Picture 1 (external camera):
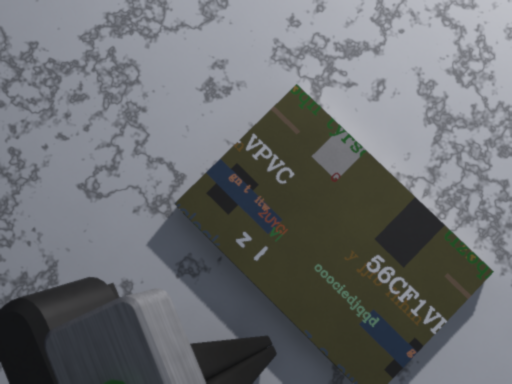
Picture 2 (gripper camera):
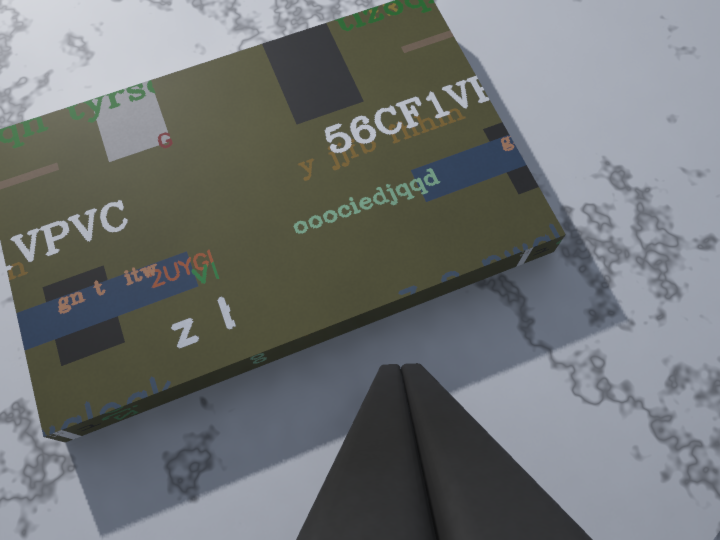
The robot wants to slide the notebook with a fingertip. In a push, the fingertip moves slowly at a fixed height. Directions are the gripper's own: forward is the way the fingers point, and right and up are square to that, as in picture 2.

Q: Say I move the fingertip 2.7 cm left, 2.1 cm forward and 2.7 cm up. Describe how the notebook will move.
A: It slides along with almost no turn.
